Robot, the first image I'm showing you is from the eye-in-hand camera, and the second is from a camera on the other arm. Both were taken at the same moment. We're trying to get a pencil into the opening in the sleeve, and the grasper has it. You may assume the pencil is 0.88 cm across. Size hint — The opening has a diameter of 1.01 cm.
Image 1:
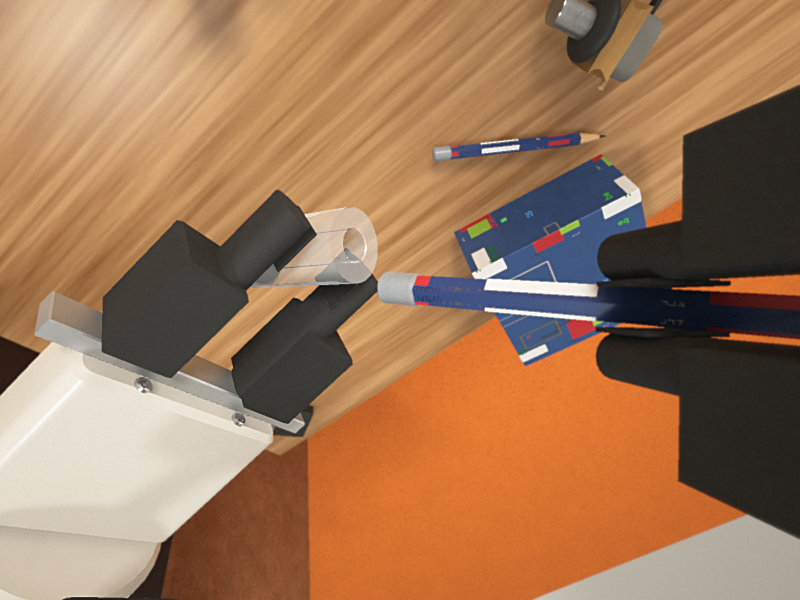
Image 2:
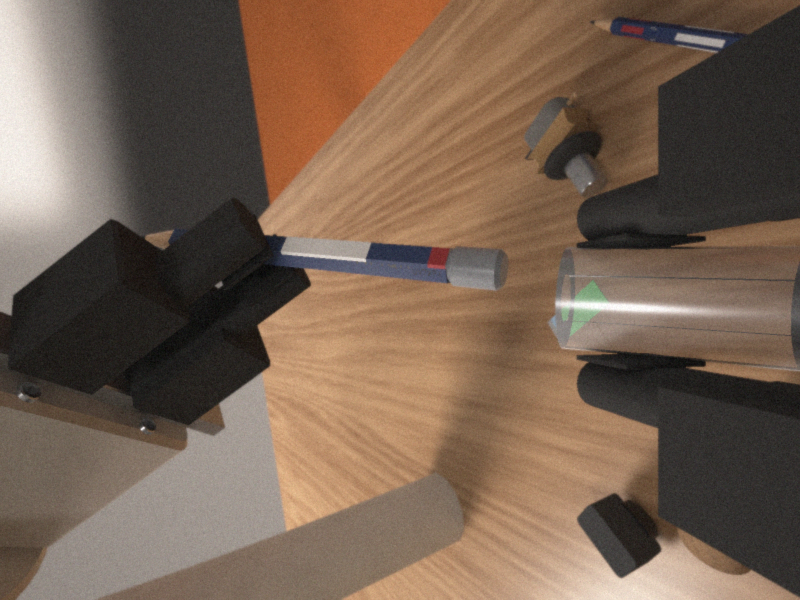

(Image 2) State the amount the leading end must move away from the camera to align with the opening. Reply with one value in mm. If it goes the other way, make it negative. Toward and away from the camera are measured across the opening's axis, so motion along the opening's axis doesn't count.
11.4
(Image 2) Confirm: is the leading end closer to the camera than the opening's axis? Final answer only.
Yes
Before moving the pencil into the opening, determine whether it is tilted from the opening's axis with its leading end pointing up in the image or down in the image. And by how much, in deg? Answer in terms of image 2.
Down, 4 deg
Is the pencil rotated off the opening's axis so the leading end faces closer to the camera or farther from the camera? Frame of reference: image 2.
Farther
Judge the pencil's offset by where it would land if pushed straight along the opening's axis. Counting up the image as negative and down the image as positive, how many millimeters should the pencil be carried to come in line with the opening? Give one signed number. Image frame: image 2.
+5.5 mm
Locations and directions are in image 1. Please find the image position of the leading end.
[383, 287]
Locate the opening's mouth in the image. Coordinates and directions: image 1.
[355, 245]
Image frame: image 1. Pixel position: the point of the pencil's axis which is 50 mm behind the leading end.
[572, 301]
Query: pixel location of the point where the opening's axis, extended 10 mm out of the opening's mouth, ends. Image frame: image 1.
[383, 242]
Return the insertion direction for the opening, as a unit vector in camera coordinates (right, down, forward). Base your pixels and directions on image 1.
[-0.83, 0.02, 0.56]
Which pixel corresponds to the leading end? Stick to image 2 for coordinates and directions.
[504, 270]
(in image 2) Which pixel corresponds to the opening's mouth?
[566, 297]
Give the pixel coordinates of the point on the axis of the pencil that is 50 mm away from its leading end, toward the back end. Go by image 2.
[308, 253]
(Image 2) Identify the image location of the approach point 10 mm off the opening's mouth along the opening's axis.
[520, 295]
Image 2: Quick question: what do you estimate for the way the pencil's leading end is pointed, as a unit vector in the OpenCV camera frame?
[0.89, 0.12, -0.43]
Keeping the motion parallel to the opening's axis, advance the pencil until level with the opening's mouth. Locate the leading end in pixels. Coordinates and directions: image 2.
[556, 271]
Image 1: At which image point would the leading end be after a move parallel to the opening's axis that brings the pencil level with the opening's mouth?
[354, 288]
